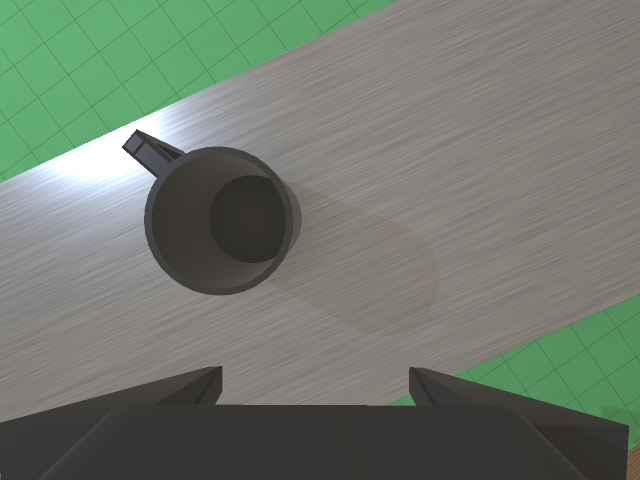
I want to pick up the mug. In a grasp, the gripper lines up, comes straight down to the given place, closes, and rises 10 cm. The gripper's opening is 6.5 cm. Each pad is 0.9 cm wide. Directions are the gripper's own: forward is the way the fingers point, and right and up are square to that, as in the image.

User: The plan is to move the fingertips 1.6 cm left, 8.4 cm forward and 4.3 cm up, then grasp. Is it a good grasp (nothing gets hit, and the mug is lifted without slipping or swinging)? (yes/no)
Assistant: yes

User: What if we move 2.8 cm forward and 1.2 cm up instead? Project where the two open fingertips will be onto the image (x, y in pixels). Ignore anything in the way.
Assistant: (238, 322) and (394, 322)

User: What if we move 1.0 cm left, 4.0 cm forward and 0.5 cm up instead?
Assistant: (220, 331) and (365, 332)

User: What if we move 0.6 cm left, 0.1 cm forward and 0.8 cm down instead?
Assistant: (206, 399) and (390, 400)

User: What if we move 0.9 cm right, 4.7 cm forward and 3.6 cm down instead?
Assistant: (266, 412) and (404, 413)

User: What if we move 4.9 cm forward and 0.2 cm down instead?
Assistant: (246, 339) and (384, 340)

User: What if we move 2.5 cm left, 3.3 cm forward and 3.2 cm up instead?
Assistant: (180, 272) and (333, 273)
